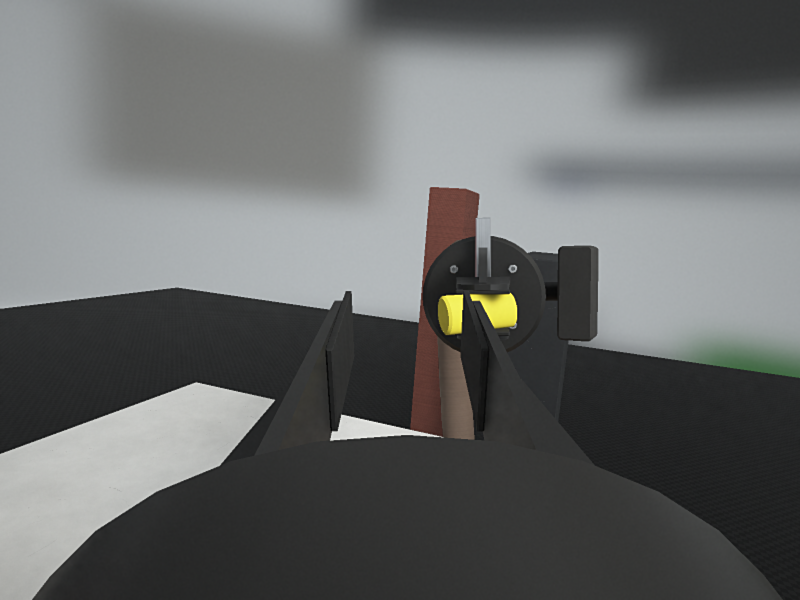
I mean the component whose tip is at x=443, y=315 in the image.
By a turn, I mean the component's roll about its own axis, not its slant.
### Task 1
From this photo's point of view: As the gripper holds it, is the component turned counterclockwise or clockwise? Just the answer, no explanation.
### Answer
Counterclockwise

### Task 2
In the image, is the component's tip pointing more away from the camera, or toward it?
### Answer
Toward
